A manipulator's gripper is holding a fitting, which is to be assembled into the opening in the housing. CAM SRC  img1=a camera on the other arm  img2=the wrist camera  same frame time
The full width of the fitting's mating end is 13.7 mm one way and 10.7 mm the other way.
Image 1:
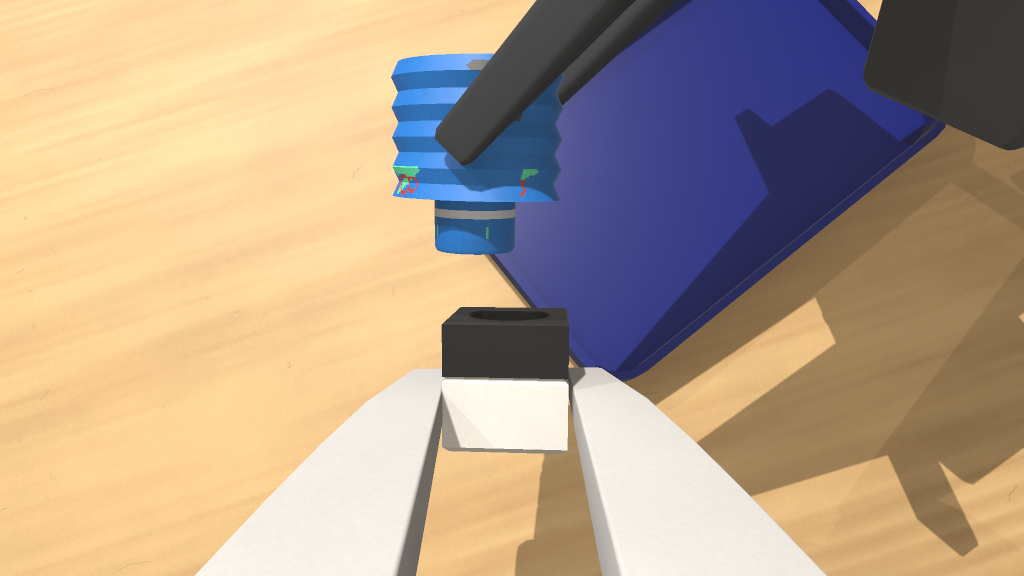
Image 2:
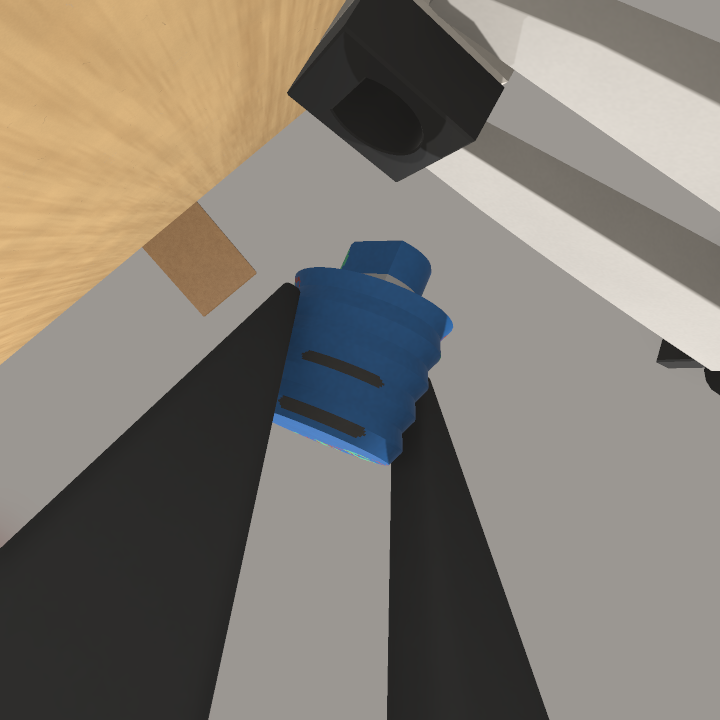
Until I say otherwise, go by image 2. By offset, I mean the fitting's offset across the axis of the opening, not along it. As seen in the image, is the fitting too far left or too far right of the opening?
Too far right
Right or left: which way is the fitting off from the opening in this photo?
It's off to the right.
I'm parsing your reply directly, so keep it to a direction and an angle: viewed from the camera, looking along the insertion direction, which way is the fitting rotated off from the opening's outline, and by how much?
clockwise 18°
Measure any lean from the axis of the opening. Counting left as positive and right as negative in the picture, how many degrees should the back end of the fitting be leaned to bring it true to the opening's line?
5°
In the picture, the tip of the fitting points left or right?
left
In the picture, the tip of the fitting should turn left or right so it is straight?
right
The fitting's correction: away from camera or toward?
Toward the camera.
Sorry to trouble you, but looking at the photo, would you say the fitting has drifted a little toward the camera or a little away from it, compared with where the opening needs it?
away
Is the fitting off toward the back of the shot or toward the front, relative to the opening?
Toward the back
